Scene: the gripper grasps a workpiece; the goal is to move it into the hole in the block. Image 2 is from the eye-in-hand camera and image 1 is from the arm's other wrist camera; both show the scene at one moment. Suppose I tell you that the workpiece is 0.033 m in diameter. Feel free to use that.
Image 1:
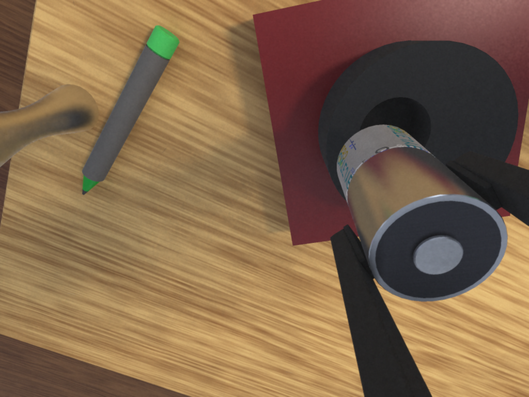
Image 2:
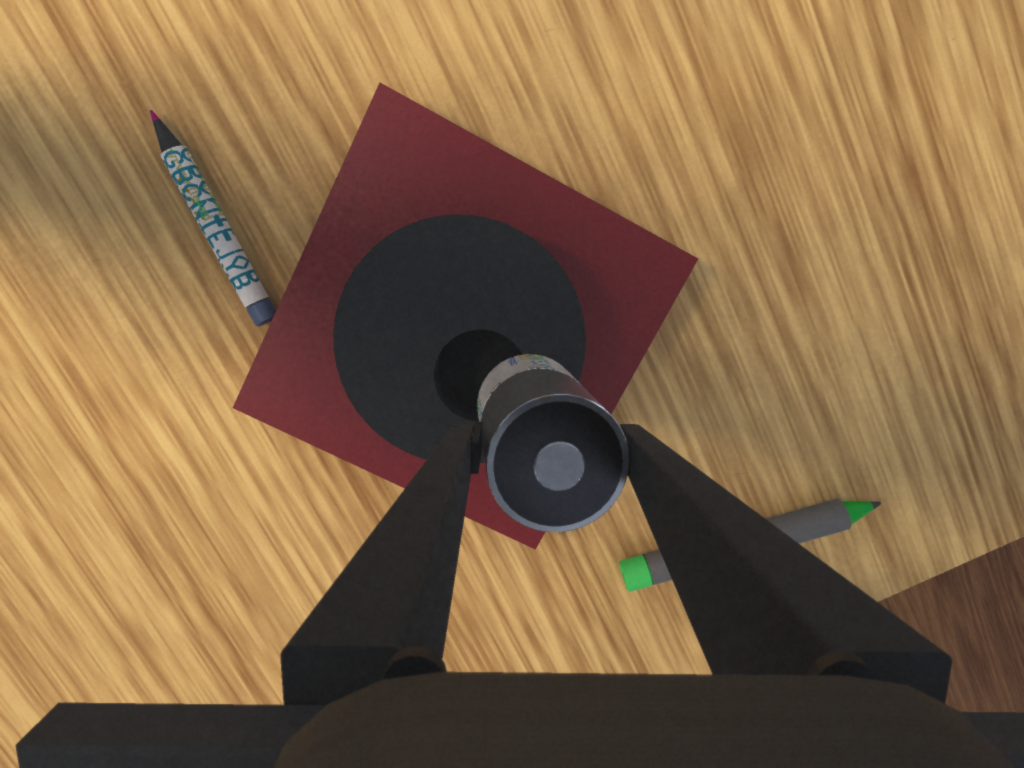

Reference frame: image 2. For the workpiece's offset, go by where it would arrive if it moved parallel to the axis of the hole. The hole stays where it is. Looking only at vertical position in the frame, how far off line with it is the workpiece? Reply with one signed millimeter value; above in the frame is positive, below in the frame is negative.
-5 mm
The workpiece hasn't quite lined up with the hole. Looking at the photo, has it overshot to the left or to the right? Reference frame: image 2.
It has overshot to the right.
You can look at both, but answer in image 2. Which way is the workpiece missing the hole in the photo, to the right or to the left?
It's missing it to the right.
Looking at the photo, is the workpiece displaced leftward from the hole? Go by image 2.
No
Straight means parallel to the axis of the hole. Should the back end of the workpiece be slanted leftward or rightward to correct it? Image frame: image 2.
It should be slanted leftward.
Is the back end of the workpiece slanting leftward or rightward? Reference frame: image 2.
It slants rightward.
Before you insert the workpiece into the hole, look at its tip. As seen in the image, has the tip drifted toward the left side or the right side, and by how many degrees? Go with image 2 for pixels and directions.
The left side, 2.6 degrees
